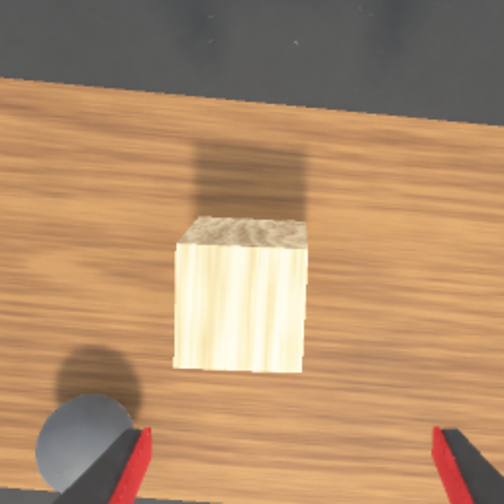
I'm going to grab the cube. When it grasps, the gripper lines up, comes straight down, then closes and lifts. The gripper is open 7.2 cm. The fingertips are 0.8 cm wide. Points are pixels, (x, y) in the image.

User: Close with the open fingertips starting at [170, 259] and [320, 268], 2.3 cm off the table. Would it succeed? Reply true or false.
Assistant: true
